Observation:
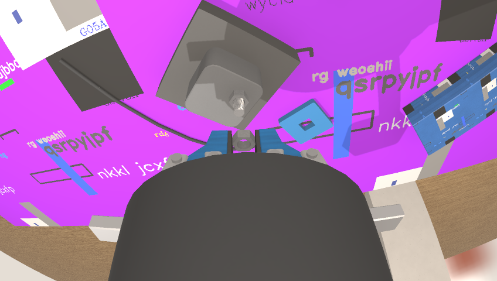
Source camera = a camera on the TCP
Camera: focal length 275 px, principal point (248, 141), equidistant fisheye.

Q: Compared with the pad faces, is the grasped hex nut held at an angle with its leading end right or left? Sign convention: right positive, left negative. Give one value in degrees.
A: 0
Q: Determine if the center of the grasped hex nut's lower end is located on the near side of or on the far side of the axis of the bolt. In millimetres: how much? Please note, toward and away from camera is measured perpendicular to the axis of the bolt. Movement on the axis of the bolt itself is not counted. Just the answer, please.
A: near side, 1.0 mm
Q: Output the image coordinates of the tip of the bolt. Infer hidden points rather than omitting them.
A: (239, 112)
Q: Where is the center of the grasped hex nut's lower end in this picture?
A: (243, 136)
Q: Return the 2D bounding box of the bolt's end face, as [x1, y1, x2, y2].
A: [233, 108, 244, 116]
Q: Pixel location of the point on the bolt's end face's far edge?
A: (239, 117)
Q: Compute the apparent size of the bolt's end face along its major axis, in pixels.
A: 11 px
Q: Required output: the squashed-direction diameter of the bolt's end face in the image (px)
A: 8 px
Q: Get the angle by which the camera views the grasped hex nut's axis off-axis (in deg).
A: 46°
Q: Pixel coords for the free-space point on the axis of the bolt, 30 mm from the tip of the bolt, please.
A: (239, 156)
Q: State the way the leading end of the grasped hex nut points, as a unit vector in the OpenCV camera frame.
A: [-0.04, -0.73, 0.68]
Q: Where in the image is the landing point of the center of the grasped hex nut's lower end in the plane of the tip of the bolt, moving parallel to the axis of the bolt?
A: (242, 111)
